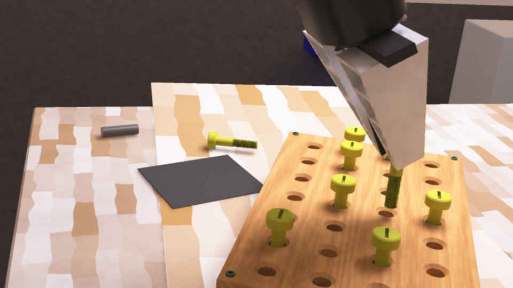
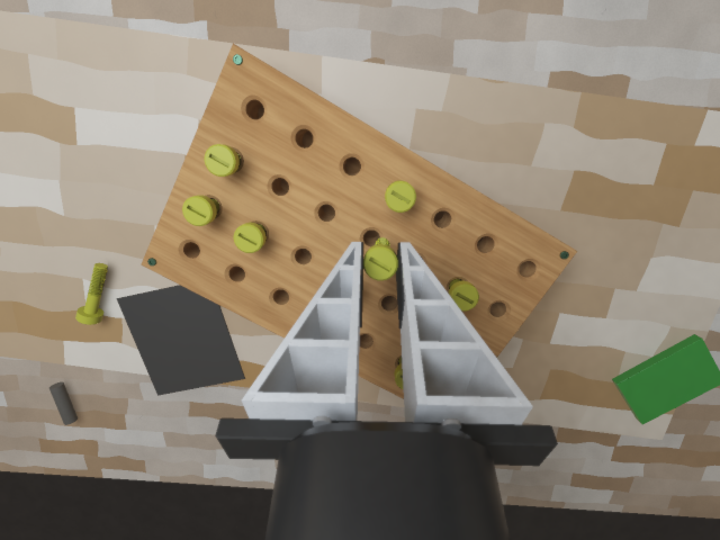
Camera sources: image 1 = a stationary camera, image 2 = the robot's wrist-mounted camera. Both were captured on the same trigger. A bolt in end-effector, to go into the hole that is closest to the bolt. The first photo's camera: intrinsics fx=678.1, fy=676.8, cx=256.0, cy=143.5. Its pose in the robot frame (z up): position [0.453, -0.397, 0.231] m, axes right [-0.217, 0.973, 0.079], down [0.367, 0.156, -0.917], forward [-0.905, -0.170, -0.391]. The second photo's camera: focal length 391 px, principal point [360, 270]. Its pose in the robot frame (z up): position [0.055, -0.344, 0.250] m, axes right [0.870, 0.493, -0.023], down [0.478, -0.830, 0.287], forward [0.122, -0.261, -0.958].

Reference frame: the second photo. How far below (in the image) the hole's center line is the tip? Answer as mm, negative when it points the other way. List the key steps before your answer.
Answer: Tip at [382, 244], hole at [371, 239]
Gap along the axis ≈ 6.9 mm
Pushed straight in, it lands at [382, 241]
Its miss has a component of 2.7 px toward the bottom of the picture
Scale that way ≈ 1.78 px/mm
Offset = 2.7 / 1.78 = 1.5 mm
Answer: 1.5
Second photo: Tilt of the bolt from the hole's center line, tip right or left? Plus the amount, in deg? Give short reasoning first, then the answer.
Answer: Tip at [382, 244]
30 mm back along its center line: [381, 258]
If it were straight, that would be at [384, 259]
The difference has a component of 3.7 px left
At about 2.18 px/mm, that's 3.7 / 2.18 = 1.7 mm
Its rear end leans asin(1.7 / 30) = 3° that way, so its tip points right
Answer: 3° right
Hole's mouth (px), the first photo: [386, 211]
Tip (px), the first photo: [390, 206]
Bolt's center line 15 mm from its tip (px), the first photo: [394, 183]
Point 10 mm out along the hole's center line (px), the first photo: [389, 197]
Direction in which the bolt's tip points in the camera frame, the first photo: [-0.08, 0.94, 0.33]
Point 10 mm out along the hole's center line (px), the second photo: [371, 243]
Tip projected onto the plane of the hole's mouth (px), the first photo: [388, 216]
